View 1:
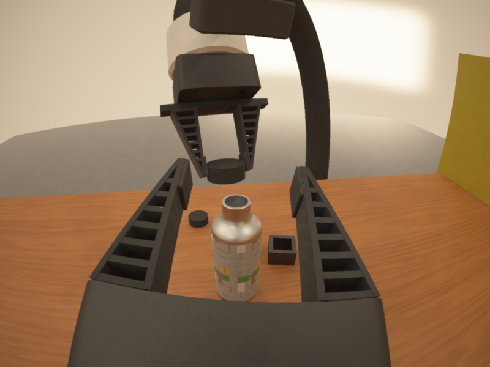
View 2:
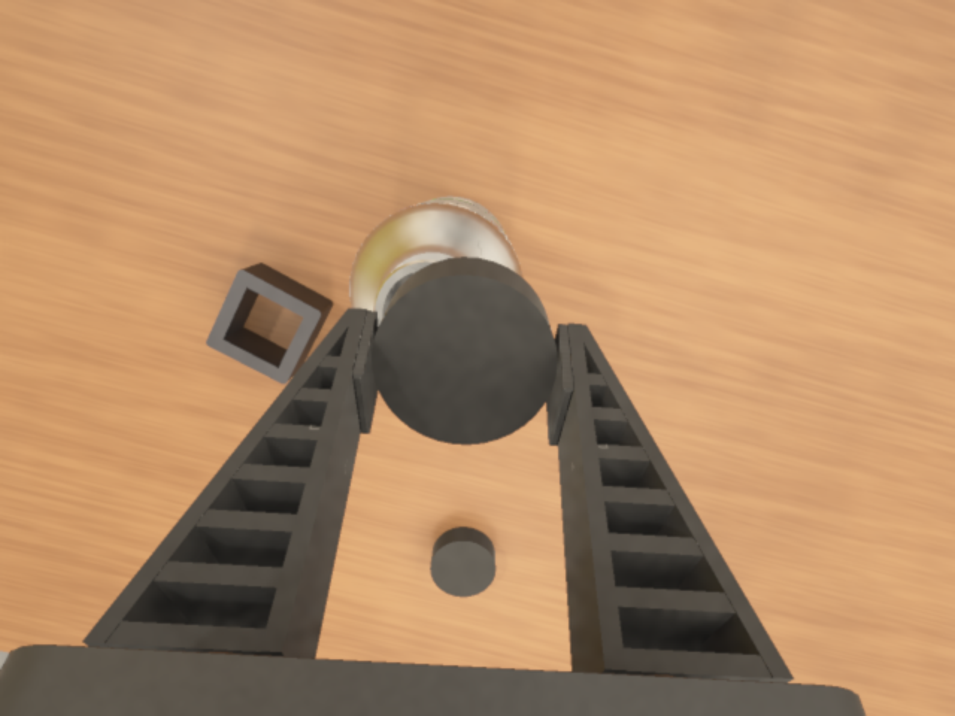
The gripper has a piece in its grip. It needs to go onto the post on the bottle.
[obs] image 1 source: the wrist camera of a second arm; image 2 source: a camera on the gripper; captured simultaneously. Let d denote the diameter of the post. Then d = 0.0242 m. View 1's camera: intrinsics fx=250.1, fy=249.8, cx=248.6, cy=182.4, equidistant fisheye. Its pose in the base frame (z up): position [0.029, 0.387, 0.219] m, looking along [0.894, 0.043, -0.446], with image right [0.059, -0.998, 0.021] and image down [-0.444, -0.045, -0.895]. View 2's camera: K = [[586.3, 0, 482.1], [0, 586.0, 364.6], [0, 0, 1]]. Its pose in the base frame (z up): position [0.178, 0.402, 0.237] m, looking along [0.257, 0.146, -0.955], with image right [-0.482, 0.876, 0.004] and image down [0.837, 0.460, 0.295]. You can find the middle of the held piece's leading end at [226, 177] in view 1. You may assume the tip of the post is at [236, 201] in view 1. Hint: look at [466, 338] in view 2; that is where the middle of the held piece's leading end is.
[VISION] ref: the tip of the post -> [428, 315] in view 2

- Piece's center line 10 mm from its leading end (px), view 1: [225, 165]
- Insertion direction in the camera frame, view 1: [-0.02, 0.89, 0.45]
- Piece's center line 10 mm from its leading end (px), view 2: [465, 361]
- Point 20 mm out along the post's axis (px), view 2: [419, 339]
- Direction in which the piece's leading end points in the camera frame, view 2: [0.00, -0.41, 0.91]
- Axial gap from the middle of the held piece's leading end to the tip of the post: 23.5 mm
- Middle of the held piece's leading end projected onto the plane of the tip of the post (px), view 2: [468, 311]
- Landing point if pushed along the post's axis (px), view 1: [226, 203]
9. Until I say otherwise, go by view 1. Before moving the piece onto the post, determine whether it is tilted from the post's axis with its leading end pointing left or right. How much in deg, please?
Right, 2 degrees
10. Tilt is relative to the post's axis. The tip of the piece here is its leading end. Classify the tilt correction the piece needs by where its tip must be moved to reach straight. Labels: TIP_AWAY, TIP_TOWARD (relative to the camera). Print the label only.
TIP_AWAY
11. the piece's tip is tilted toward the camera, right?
yes
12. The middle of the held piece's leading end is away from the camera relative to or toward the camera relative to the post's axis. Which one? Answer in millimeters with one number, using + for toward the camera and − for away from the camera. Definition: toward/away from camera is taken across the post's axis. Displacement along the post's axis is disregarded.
4.1
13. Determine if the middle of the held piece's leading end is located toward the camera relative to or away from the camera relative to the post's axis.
Toward
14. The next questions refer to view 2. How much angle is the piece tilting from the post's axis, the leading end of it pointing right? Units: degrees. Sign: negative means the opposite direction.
0
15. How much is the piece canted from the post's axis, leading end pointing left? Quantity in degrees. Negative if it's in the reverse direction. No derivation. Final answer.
0
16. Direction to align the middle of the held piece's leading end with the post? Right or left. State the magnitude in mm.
Left, 8.8 mm
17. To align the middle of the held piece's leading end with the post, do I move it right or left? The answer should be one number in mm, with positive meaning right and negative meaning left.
-8.8
